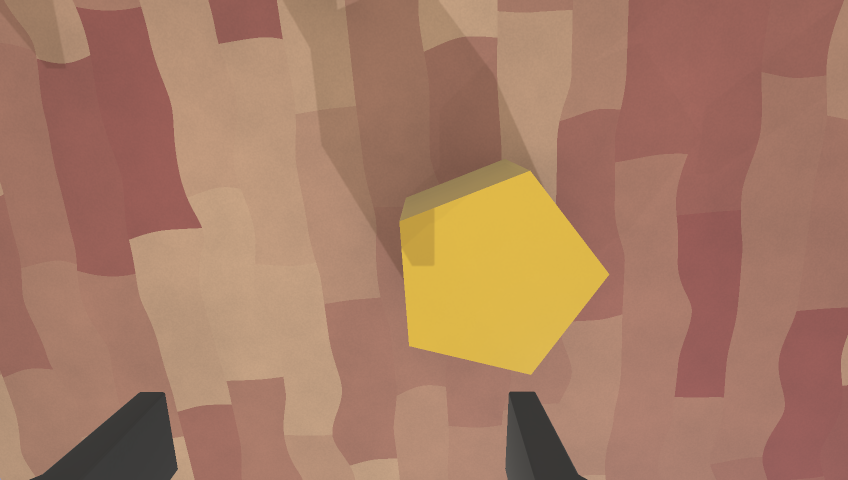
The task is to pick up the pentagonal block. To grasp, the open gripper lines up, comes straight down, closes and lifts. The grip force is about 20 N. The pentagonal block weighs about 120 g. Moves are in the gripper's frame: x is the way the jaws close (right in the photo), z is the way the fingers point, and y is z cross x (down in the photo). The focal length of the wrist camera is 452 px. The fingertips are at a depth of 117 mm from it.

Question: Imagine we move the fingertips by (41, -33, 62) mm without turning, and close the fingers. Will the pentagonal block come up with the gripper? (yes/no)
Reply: yes

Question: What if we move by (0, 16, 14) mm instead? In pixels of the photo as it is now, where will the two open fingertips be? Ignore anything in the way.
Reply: (205, 445) and (496, 444)

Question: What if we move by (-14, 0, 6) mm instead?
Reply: (133, 418) and (453, 418)

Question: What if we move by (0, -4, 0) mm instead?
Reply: (169, 419) and (507, 419)

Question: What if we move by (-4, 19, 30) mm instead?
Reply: (218, 421) and (477, 421)

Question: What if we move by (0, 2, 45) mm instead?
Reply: (241, 354) and (485, 354)

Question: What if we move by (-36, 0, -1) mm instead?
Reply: (31, 435) and (367, 434)

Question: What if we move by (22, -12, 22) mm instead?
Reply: (277, 351) and (568, 350)
